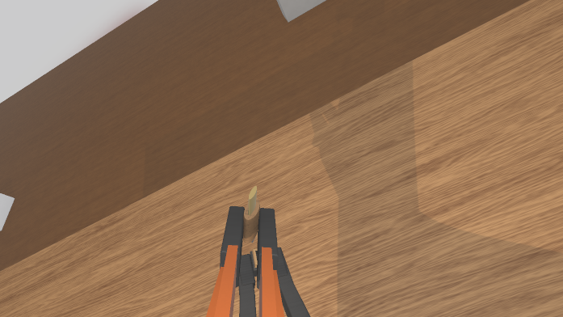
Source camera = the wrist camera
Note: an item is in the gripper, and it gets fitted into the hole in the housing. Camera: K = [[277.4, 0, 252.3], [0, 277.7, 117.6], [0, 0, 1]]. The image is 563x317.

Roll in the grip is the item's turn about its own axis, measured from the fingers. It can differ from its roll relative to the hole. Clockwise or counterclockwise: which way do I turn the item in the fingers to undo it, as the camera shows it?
counterclockwise
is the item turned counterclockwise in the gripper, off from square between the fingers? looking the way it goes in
no
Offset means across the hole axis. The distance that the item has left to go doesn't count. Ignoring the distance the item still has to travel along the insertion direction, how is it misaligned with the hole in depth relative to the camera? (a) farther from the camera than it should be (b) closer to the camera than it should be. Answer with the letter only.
a
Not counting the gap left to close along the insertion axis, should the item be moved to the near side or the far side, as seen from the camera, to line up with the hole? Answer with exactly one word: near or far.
near
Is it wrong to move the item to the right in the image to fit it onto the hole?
No
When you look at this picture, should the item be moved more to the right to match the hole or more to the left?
right
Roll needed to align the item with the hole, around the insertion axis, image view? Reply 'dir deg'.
ccw 35
